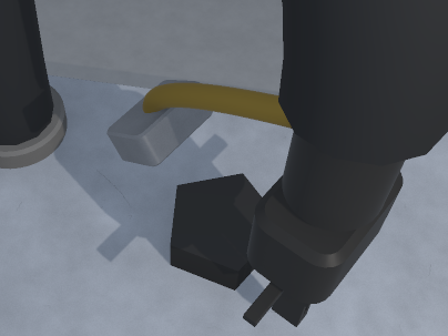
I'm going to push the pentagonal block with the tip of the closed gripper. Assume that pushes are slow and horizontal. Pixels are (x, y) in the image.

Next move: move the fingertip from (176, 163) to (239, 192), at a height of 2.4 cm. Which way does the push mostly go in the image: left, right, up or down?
right

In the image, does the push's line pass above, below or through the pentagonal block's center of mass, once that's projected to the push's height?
Above it

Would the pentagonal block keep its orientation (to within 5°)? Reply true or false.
false
